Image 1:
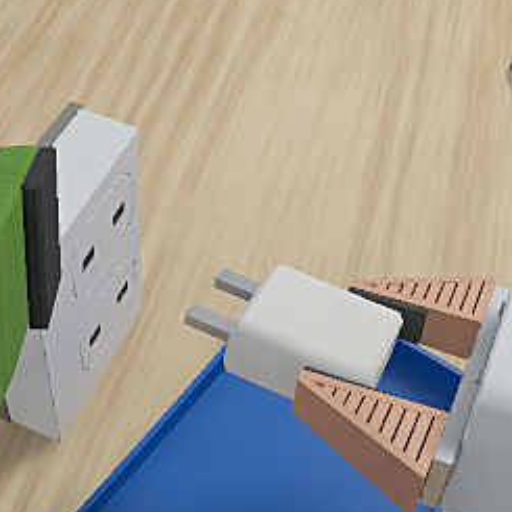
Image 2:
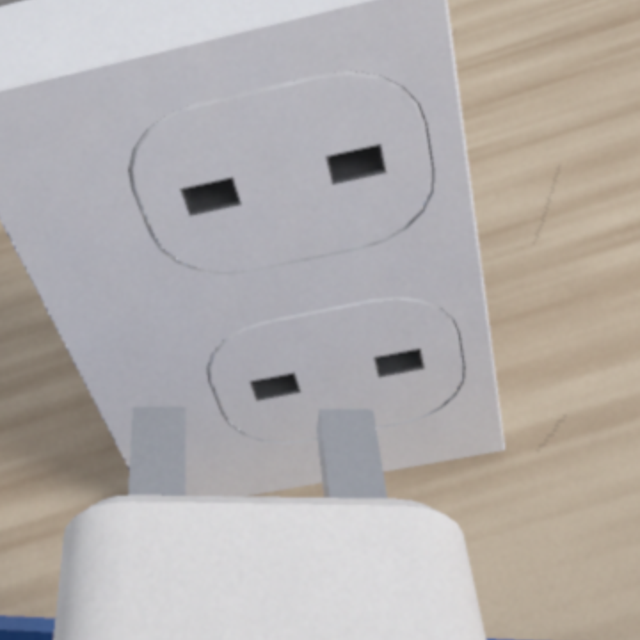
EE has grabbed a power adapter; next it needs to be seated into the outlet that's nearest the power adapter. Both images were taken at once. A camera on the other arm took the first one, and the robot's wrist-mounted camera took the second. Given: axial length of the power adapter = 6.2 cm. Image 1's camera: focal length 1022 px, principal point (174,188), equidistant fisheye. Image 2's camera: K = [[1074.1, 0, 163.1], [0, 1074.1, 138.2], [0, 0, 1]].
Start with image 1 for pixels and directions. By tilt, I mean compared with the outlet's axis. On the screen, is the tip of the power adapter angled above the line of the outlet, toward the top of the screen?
Yes
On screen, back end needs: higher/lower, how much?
Higher, 1.9°
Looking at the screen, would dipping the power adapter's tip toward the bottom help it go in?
Yes
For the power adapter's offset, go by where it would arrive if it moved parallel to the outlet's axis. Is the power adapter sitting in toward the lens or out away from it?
in
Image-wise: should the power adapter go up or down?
Up
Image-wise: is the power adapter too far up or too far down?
Too far down
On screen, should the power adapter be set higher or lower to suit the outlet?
higher
